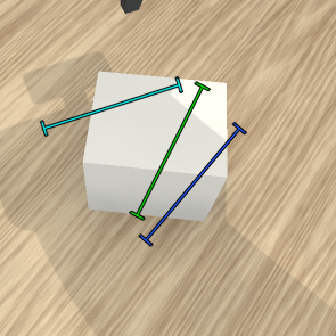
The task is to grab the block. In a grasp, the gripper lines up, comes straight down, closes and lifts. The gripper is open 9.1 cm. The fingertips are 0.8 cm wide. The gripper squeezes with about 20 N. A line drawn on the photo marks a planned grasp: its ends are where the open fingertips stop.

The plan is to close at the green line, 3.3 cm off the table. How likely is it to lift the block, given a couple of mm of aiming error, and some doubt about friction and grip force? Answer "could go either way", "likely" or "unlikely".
likely
